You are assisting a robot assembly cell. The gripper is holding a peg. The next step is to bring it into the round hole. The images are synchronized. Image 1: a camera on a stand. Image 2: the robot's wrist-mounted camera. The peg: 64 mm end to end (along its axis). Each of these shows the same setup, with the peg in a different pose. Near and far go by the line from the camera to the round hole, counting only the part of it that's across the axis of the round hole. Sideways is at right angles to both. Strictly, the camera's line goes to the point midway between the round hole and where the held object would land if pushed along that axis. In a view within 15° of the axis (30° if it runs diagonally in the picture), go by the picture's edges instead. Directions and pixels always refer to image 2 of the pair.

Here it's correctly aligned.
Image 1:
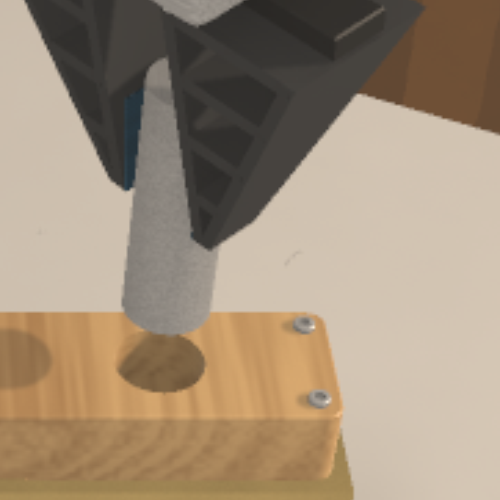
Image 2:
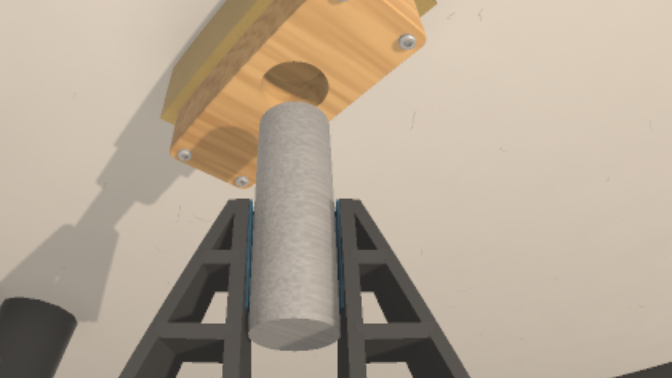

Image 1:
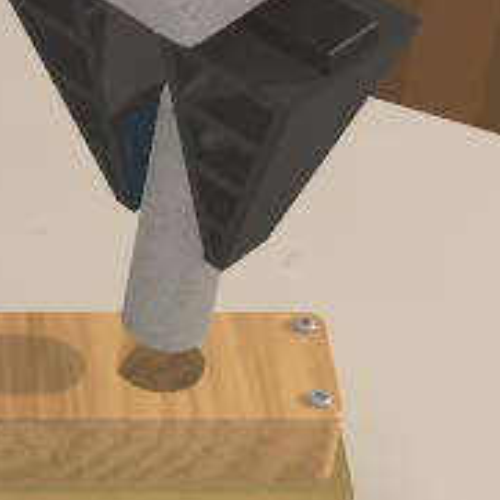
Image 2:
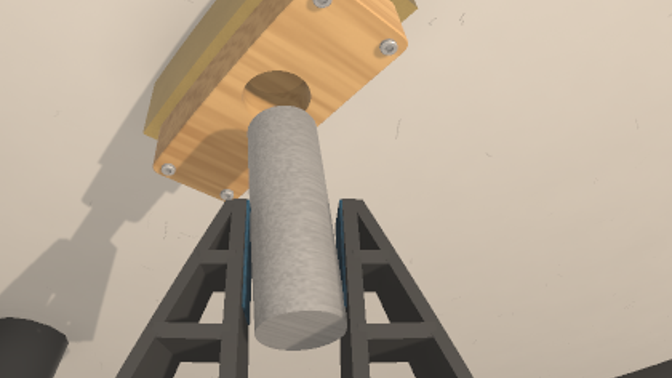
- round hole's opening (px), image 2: [276, 97]

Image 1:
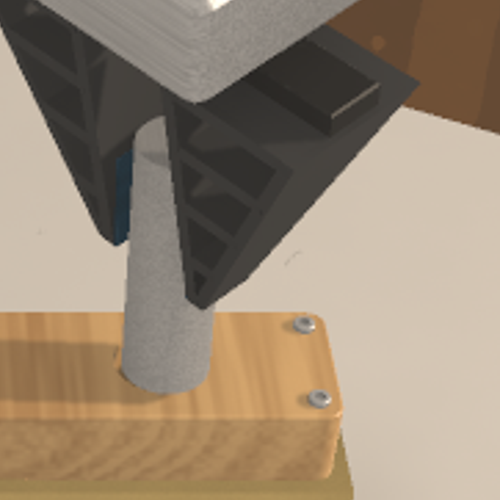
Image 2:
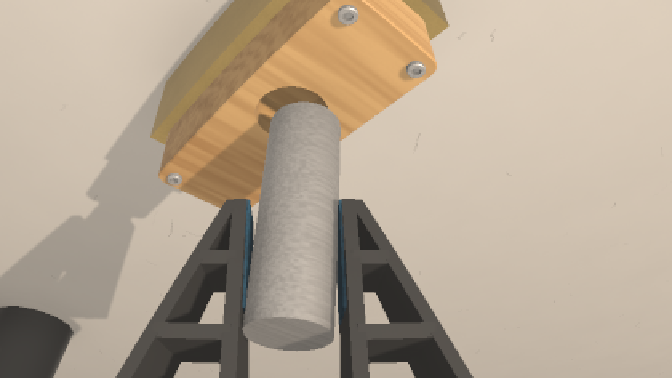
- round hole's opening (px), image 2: [292, 114]

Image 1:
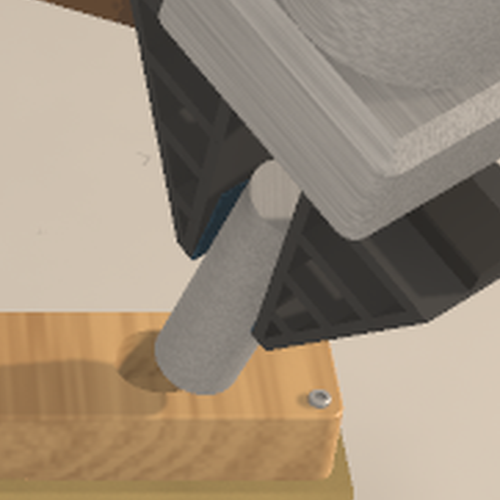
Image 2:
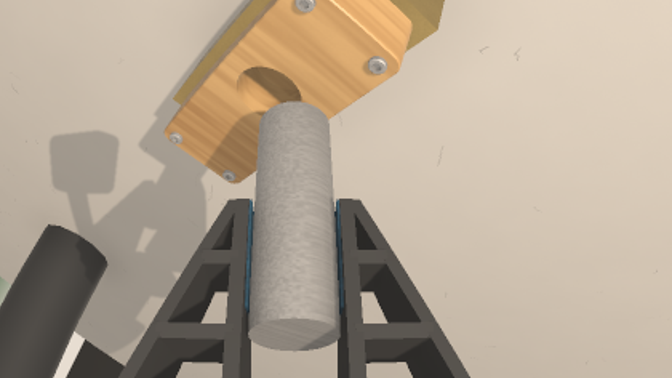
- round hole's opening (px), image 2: [268, 94]

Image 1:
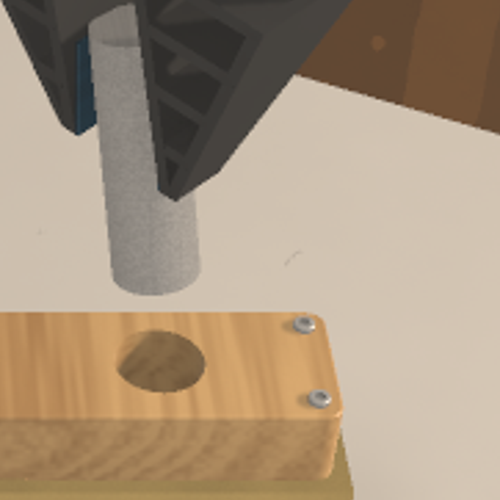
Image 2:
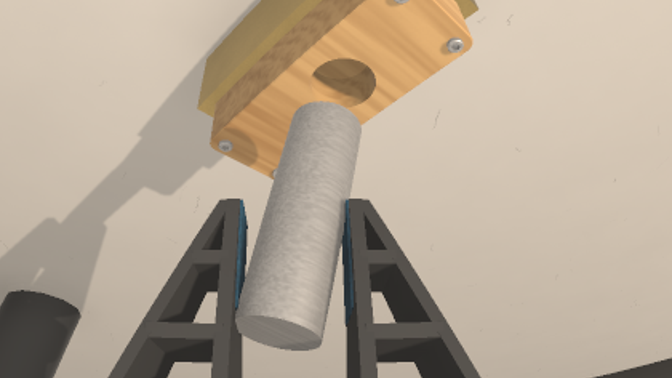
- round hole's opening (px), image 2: [342, 84]
